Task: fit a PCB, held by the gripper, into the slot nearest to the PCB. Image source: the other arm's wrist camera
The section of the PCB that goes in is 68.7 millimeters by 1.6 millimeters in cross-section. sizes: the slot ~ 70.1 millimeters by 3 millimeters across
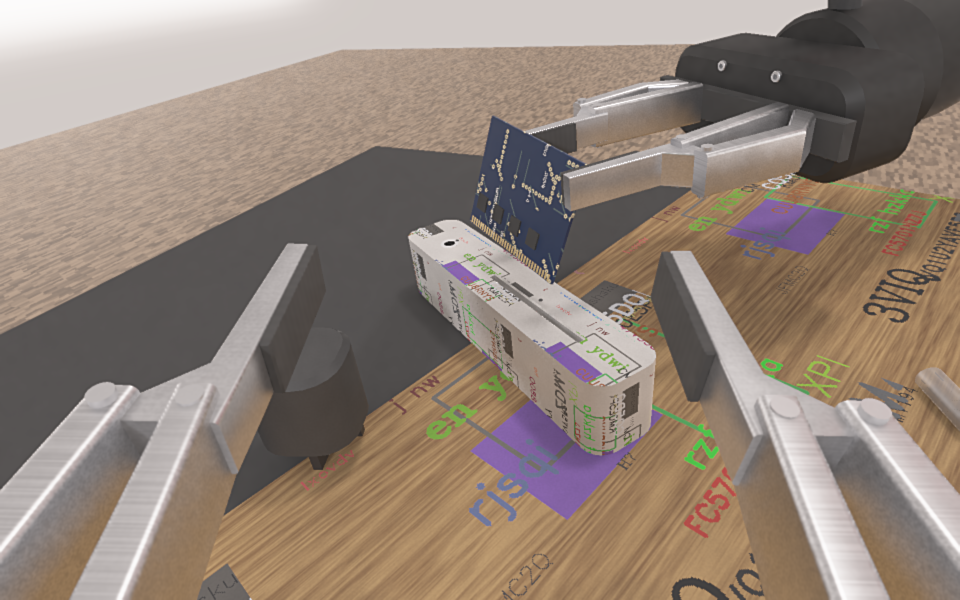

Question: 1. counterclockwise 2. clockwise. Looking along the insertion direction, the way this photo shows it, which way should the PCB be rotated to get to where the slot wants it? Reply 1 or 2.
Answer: 2

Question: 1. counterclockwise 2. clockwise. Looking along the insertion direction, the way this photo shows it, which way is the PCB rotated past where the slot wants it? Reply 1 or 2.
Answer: 1

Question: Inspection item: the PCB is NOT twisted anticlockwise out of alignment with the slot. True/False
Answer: False

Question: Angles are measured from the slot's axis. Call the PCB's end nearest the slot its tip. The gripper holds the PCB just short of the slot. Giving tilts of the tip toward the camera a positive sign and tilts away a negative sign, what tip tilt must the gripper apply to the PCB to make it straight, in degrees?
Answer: -3°

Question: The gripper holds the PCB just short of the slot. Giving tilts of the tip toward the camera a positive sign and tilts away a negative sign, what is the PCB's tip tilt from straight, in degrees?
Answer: +3°

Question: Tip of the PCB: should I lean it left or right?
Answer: Right.

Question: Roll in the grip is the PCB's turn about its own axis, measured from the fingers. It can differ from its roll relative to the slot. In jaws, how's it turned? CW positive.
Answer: -12°

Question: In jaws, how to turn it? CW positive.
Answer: +12°

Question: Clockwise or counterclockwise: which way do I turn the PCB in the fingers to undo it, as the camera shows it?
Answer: clockwise

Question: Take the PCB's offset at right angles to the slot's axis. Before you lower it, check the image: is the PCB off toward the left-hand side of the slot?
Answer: Yes

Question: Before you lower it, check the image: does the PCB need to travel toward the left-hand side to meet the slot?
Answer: No

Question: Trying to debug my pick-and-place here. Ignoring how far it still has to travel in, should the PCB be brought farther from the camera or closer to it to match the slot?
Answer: Closer
